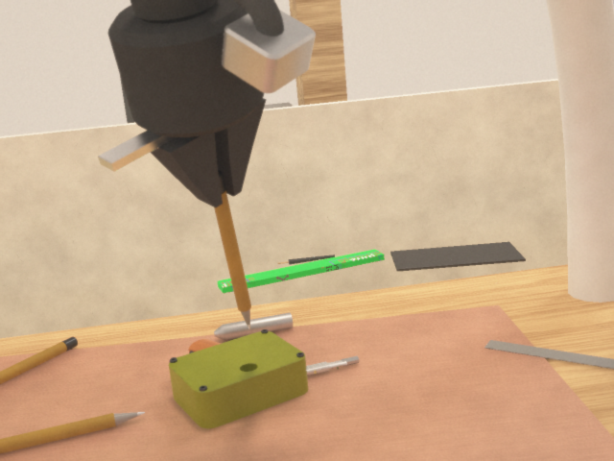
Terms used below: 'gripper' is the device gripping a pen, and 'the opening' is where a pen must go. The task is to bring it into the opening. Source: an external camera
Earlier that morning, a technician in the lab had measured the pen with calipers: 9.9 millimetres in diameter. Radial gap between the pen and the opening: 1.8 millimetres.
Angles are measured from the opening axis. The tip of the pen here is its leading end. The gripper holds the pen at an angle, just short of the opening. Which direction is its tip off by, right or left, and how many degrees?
Right, 4.6 degrees

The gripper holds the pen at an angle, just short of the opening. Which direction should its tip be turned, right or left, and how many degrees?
Left, 4.6 degrees

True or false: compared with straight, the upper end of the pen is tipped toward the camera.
True

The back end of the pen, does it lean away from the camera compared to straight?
No

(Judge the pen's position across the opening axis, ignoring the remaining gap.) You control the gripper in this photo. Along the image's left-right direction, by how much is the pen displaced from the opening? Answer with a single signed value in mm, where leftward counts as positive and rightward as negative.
-3.9 mm
